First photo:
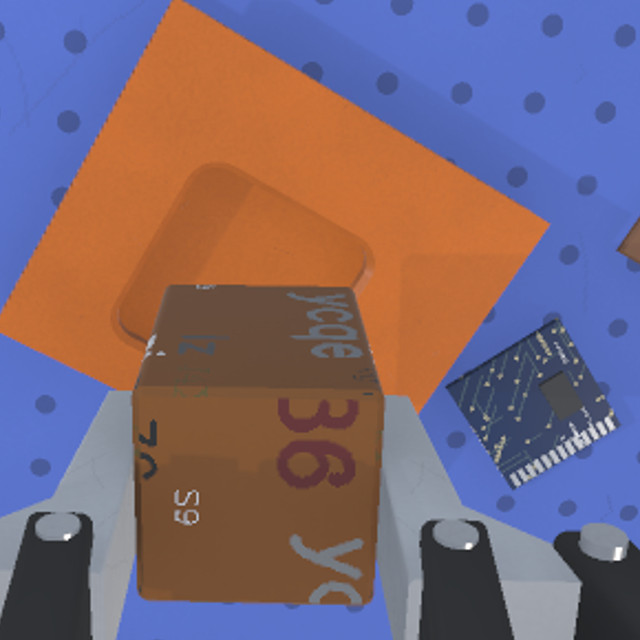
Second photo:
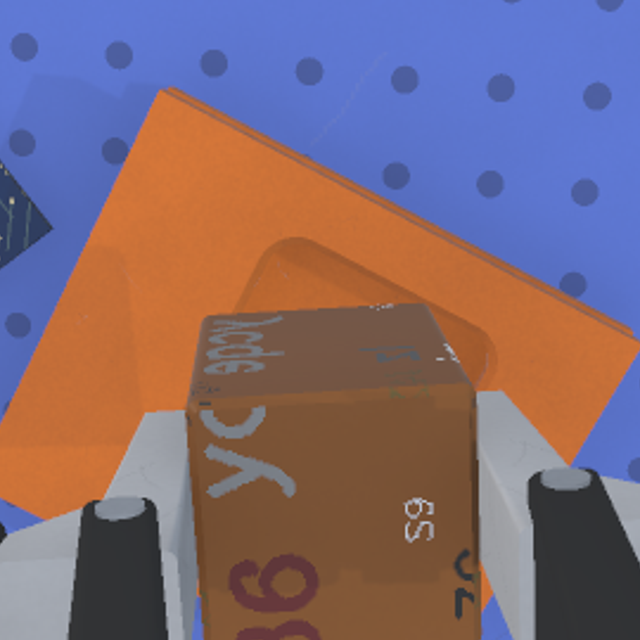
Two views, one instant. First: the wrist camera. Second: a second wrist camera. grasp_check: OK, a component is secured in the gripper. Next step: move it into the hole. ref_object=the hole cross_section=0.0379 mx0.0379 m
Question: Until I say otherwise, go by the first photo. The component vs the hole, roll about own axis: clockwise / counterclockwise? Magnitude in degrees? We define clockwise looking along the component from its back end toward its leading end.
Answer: Counterclockwise, 30°
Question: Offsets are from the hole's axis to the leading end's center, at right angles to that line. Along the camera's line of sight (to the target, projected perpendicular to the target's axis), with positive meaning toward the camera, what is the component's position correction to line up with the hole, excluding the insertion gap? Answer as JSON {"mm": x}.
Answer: {"mm": 4.6}
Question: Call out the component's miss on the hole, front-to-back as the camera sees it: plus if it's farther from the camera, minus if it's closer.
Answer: +4.6 mm
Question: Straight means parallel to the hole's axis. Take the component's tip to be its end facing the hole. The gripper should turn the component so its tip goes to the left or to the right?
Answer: So the tip goes to the left.
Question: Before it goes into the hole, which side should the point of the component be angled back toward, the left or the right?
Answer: It should be angled back toward the left.
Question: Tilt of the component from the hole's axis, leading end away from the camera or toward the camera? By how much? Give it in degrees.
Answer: Away, 2°
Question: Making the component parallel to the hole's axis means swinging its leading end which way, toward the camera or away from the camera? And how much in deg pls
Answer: Toward, 2°
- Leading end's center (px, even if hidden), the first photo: x=258, y=371
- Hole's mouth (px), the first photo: x=243, y=291
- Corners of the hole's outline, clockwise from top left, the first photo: x=206, y=158, x=378, y=255, x=275, y=412, x=108, y=328
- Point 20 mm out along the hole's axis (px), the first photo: x=252, y=331
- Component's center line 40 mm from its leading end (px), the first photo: x=256, y=500
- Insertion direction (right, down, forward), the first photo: [-0.08, -0.31, 0.95]
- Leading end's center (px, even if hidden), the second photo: x=321, y=416
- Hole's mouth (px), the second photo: x=335, y=396
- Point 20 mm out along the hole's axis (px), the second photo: x=328, y=435
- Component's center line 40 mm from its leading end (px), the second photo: x=338, y=528
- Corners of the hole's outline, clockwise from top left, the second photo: x=282, y=233, x=501, y=348, x=385, y=550, x=174, y=443
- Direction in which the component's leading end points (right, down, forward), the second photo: [-0.06, -0.26, 0.96]
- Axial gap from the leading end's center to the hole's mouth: 26.2 mm
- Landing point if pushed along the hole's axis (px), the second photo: x=331, y=368
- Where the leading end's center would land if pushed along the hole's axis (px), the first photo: x=245, y=314
